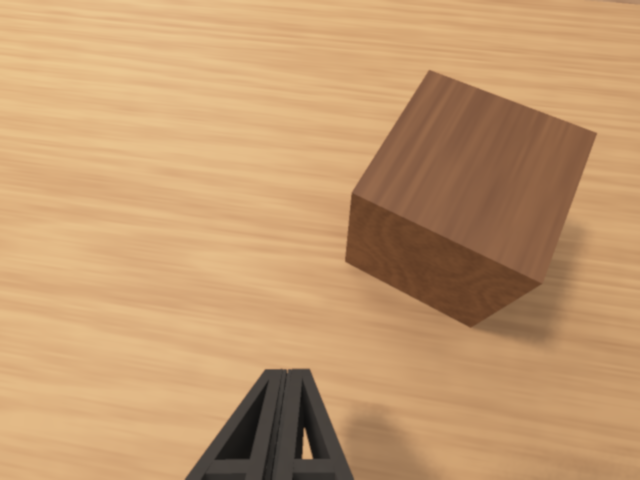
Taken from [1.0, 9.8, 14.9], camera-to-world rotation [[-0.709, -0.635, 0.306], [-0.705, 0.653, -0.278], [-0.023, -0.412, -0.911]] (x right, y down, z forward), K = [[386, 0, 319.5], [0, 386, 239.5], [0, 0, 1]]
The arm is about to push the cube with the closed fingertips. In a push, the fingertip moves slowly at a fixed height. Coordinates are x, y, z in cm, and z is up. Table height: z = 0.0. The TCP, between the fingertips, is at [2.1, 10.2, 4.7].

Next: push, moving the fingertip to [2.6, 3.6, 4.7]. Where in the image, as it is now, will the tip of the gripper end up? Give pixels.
[438, 211]

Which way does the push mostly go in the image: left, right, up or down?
up

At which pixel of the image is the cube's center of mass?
[451, 207]

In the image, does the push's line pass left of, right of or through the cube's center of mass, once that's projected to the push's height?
Through it

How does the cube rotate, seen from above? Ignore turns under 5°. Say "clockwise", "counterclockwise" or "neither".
neither

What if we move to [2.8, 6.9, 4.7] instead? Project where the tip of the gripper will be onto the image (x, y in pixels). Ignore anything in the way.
[356, 281]

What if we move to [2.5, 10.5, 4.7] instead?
[269, 388]

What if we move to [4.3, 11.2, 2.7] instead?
[221, 365]
